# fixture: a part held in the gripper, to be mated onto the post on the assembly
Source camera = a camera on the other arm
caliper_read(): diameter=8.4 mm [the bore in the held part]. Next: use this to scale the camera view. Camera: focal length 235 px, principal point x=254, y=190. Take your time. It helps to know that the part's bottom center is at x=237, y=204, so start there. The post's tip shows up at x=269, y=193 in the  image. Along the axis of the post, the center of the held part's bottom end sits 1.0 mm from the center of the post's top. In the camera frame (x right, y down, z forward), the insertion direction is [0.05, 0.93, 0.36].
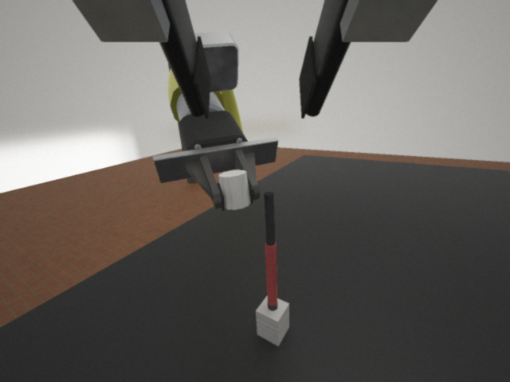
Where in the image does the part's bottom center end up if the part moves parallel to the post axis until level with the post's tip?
x=237, y=205
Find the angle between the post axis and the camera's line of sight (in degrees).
68.1
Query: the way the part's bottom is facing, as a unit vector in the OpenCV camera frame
[0.12, 0.95, 0.30]
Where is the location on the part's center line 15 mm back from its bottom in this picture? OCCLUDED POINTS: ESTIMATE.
x=234, y=185
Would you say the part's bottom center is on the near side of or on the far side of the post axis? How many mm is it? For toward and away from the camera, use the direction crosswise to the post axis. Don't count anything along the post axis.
21 mm to the near side
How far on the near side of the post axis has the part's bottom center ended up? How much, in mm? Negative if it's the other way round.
21
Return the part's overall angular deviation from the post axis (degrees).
5.1
